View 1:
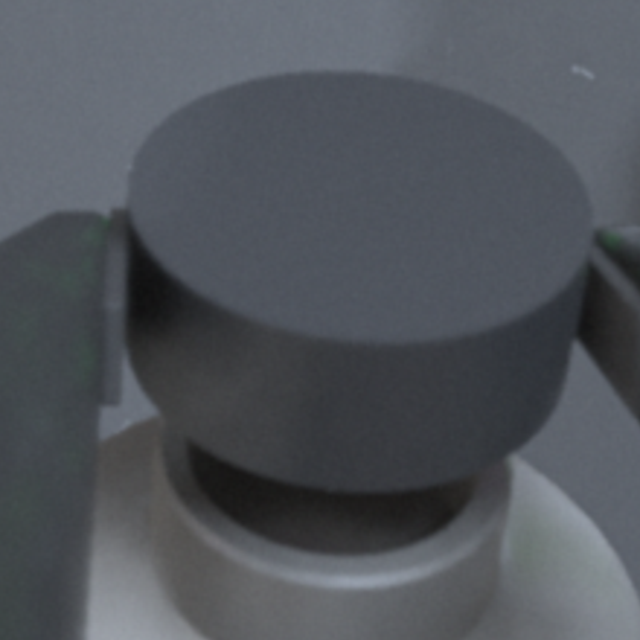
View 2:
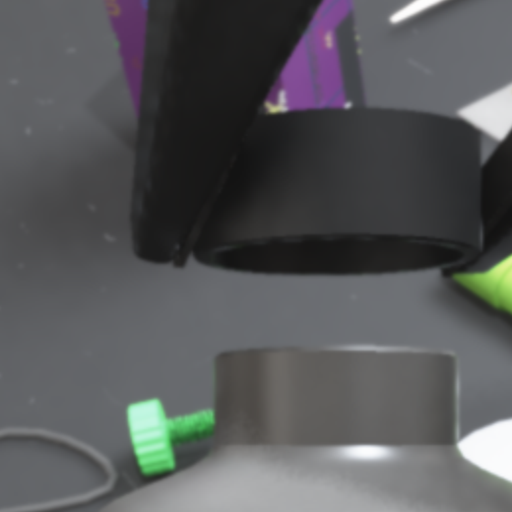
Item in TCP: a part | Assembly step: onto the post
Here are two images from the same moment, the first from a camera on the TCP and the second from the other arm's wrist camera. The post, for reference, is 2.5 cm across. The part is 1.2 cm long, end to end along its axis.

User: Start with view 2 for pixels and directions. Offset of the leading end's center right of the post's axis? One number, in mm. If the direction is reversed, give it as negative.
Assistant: 0.0
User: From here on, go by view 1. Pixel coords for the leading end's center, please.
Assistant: [344, 339]
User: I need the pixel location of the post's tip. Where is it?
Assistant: [333, 448]
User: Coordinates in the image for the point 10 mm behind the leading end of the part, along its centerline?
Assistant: [356, 218]
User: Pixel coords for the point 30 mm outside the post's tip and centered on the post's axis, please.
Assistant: [370, 83]
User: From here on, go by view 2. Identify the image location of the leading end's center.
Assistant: [335, 258]
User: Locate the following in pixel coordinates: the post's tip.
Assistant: [335, 354]
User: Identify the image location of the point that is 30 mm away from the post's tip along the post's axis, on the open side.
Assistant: [335, 62]
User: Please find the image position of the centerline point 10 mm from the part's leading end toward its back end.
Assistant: [335, 161]
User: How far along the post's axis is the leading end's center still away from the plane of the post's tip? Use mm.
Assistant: 9.8 mm
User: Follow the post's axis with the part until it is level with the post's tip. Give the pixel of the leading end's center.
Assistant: [335, 354]
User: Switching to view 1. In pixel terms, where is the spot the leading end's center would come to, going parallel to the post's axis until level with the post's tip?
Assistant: [333, 448]
